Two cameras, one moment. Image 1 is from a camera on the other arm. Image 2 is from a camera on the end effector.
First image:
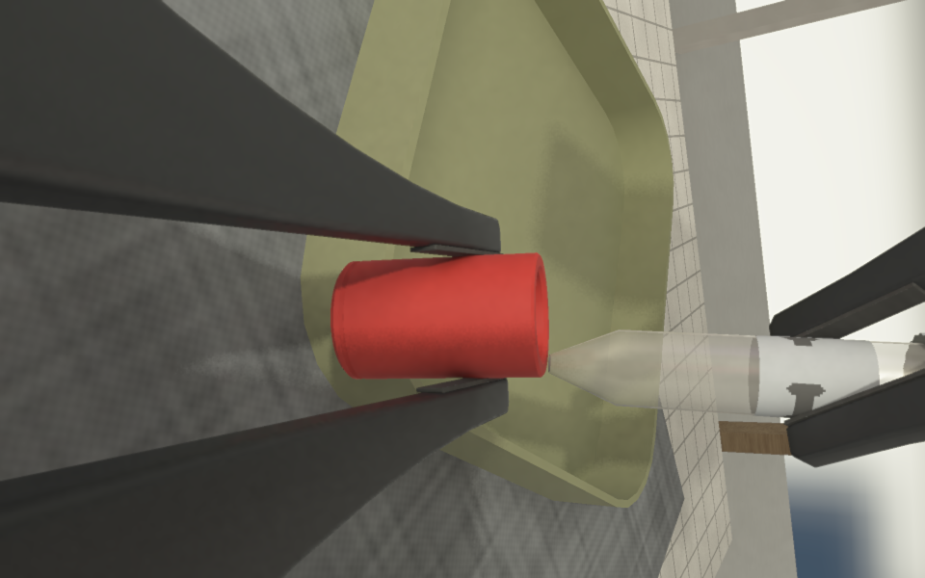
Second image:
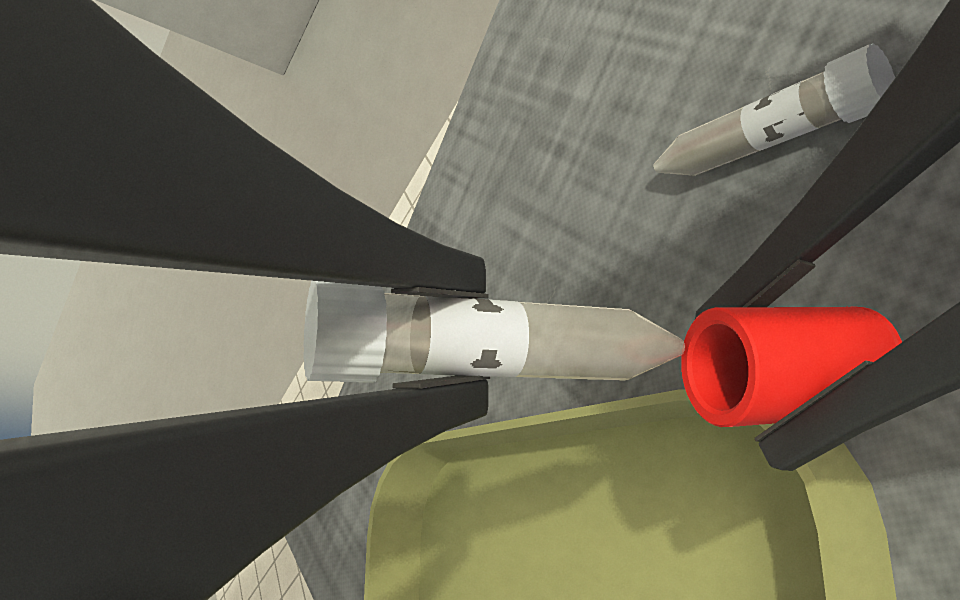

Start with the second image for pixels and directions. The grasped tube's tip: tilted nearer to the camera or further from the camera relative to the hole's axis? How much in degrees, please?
1° nearer
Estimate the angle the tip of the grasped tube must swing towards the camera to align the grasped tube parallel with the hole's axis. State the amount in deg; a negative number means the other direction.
-1
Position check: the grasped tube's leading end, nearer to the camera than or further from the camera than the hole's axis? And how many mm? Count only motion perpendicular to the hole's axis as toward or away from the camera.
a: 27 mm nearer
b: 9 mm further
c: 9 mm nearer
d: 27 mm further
b
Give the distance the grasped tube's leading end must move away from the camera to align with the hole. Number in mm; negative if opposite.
-9
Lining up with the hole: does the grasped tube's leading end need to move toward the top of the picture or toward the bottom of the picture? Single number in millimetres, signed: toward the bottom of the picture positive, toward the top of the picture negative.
3
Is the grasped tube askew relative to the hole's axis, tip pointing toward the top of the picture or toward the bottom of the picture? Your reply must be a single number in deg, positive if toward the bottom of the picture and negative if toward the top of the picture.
4
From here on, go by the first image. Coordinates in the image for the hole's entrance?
(542, 314)
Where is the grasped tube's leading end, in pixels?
(549, 363)
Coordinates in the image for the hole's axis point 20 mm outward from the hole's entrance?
(677, 311)
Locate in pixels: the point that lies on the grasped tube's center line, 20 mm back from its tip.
(679, 371)
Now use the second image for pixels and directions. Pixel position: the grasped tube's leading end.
(679, 347)
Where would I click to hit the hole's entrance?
(715, 367)
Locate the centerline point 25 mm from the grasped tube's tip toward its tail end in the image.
(546, 340)
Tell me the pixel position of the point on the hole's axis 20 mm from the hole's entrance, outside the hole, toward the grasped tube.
(606, 371)
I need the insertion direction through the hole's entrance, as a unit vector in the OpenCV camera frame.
[0.93, 0.00, 0.36]
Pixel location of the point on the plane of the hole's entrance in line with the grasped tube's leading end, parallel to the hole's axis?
(680, 347)
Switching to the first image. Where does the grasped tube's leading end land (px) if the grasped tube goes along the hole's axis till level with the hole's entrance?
(547, 363)
